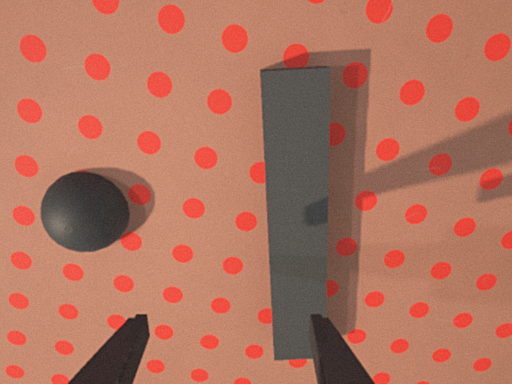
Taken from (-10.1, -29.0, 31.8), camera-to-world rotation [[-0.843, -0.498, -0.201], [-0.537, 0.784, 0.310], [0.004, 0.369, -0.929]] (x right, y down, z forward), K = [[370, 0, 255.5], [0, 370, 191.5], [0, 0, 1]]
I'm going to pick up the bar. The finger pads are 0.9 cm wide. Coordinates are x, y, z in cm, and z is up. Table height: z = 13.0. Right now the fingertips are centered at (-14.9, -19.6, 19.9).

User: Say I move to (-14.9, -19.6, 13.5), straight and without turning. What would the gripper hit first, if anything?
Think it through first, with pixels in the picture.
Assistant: Path of the gripper's tip: (229, 324) to (236, 246)
Height above the table: 6.9 cm to 0.5 cm
After 5.4 cm, a finger hits the bar at (296, 246).
Answer: The bar

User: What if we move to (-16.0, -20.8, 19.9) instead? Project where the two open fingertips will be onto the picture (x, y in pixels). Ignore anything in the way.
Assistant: (188, 315) and (350, 315)

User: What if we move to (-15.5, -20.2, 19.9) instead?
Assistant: (170, 320) and (330, 320)

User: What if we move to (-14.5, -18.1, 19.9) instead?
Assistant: (124, 344) and (280, 344)

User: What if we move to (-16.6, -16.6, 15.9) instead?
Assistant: (171, 323) and (291, 323)
